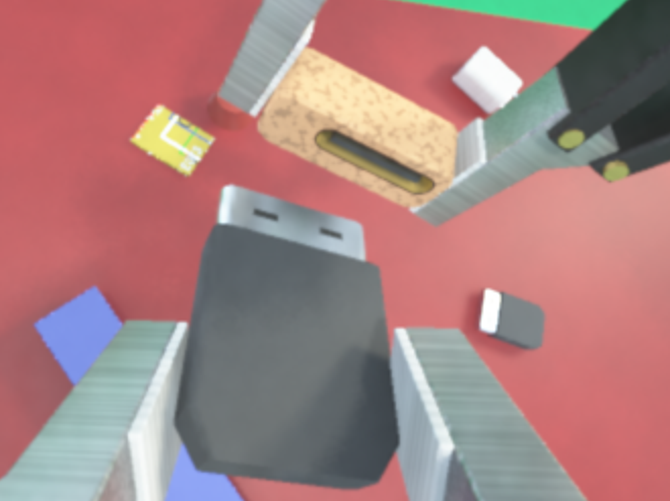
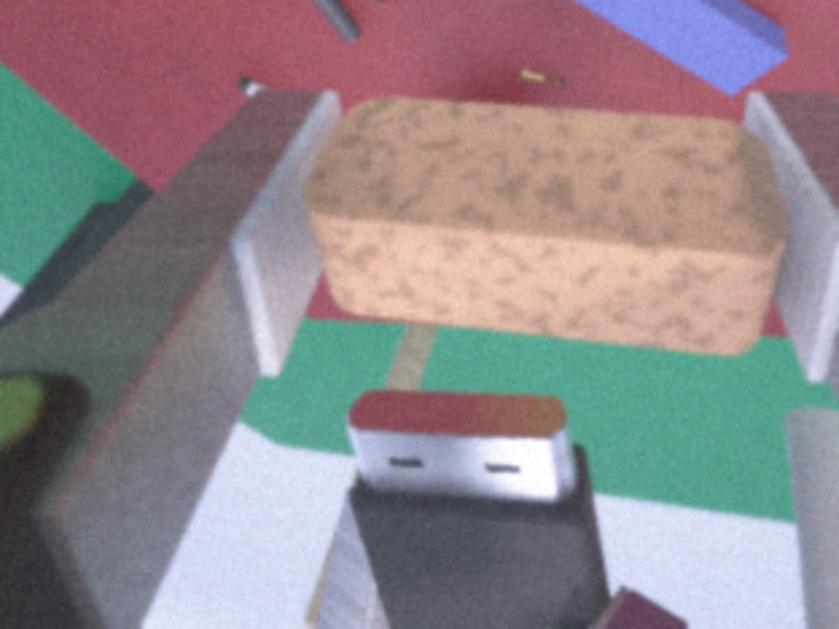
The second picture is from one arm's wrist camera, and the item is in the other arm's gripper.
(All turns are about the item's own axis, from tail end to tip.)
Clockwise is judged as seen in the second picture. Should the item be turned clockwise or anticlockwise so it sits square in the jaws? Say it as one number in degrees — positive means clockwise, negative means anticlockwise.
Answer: 23
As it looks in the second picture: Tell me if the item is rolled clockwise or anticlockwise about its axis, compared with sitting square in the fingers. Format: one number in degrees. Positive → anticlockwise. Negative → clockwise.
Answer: 23
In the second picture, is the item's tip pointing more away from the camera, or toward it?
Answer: Toward
